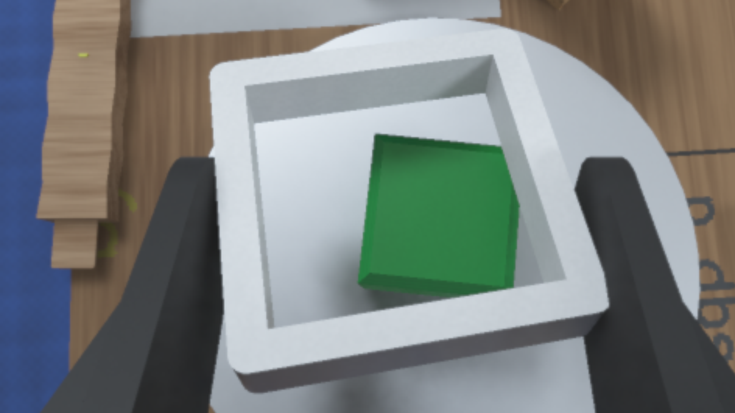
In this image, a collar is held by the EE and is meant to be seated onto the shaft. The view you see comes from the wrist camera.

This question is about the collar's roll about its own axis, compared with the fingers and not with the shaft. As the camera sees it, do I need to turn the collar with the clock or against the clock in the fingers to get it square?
with
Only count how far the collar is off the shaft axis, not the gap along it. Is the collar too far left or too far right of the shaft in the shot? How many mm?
Left, 8 mm
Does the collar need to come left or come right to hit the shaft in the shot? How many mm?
Right, 8 mm
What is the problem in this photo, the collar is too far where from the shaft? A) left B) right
A
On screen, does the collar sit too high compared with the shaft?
No
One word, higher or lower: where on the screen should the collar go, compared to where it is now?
higher
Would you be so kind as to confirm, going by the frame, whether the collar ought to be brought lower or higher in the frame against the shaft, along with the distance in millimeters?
Higher, 1 mm
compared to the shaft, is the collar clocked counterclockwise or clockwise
counterclockwise
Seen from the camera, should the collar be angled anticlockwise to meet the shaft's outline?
No
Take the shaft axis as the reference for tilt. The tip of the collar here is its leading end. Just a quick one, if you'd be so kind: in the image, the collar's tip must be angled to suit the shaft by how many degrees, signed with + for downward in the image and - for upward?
-21°
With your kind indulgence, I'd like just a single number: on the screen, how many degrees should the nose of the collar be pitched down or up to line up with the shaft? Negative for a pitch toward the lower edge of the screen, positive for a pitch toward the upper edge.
+21°
